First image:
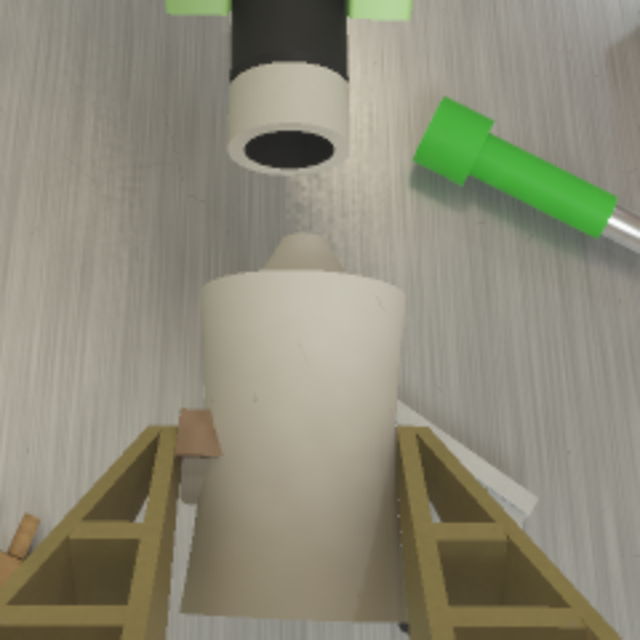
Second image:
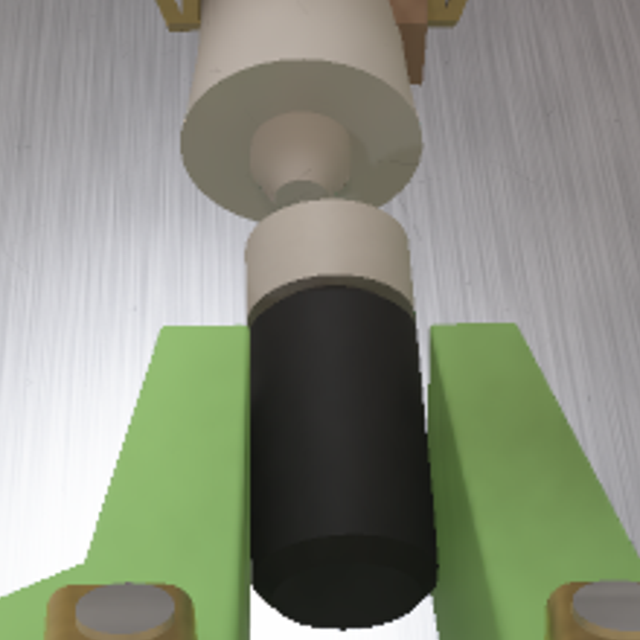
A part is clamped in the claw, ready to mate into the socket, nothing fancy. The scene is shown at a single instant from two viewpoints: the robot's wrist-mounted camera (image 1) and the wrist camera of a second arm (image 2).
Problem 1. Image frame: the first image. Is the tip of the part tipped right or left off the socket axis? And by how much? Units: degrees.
Right, 2 deg
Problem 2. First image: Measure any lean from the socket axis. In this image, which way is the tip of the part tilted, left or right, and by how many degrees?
Right, 2 degrees
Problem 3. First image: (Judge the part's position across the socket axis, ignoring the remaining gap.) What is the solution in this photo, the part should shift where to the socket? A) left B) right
A
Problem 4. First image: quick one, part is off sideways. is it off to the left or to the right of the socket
to the right
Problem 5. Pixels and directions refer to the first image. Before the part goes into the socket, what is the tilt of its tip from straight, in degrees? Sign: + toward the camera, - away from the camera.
+4°
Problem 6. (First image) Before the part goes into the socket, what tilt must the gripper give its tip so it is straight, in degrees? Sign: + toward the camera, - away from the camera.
-4°
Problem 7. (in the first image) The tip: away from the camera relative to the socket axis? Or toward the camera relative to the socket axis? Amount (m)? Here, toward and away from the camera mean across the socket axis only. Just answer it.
Away, 0.0040 m
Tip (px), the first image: [304, 239]
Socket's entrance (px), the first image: [289, 150]
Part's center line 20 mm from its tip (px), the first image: [299, 449]
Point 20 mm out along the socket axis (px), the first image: [289, 346]
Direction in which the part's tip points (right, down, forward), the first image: [0.04, -0.89, 0.45]
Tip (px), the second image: [301, 198]
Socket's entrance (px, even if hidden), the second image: [326, 249]
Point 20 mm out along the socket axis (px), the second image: [315, 57]
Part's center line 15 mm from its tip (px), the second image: [300, 71]
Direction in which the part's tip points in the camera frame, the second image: [-0.01, 0.69, -0.73]
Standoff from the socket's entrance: 0.0081 m
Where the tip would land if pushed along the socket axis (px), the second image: [305, 280]
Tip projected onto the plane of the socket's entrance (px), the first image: [304, 166]
